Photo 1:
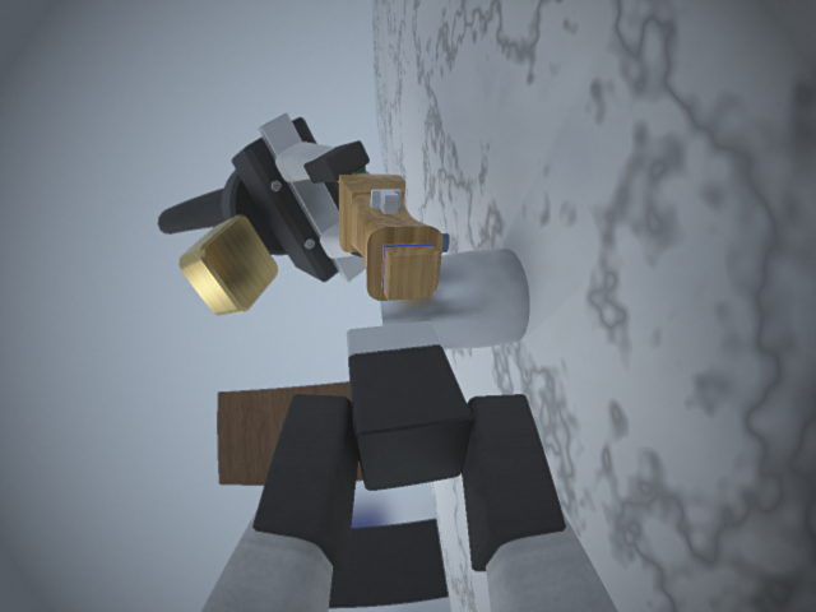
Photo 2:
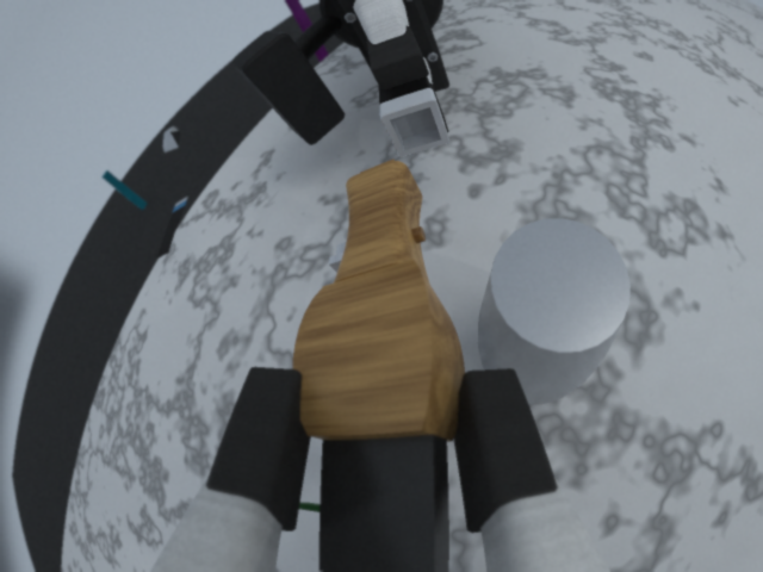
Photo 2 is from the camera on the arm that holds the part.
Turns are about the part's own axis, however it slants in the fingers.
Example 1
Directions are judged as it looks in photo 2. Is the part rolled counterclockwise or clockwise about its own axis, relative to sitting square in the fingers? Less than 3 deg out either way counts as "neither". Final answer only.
Counterclockwise

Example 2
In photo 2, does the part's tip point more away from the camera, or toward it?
Away

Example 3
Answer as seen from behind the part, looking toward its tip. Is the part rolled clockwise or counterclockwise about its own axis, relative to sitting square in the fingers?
Counterclockwise

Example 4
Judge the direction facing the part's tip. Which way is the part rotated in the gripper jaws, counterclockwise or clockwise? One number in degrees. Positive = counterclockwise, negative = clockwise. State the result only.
-26.4

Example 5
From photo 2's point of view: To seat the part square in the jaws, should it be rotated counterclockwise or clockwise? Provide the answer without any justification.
Clockwise
